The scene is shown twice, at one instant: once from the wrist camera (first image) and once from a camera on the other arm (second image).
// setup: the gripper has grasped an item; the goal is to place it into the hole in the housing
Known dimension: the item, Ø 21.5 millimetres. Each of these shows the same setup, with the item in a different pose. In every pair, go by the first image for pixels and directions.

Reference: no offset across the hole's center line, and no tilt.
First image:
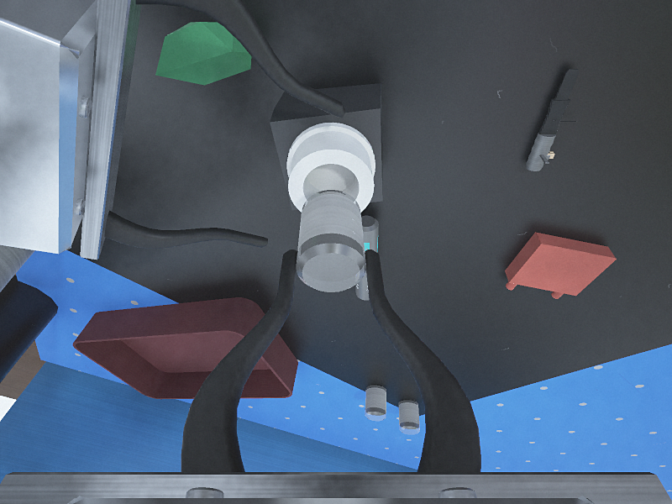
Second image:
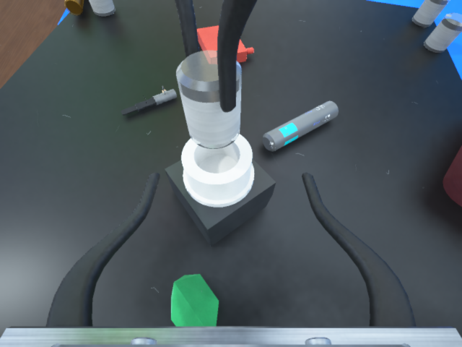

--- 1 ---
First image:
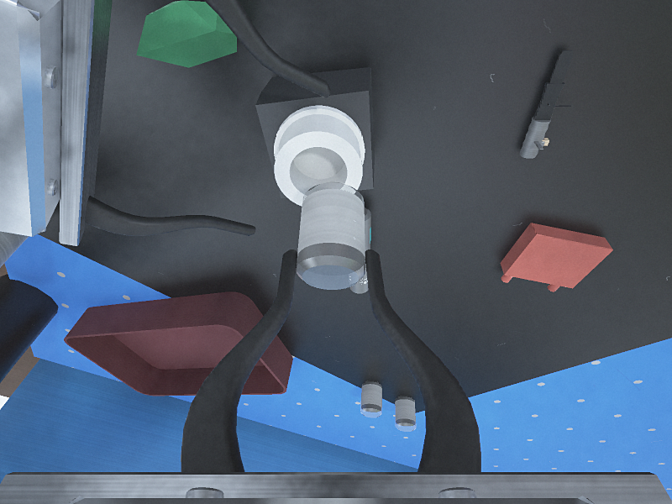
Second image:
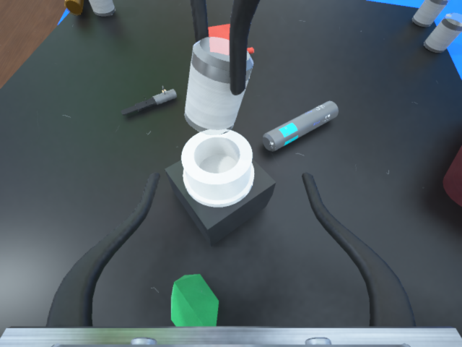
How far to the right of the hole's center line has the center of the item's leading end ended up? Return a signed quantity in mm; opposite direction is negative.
5.7

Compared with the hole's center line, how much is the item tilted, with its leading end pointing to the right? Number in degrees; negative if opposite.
1

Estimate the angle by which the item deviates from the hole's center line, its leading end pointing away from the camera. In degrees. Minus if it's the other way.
-16
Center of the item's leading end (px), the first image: (333, 198)
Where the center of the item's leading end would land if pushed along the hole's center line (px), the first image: (333, 174)
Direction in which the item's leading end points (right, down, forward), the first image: [0.03, -0.86, 0.50]
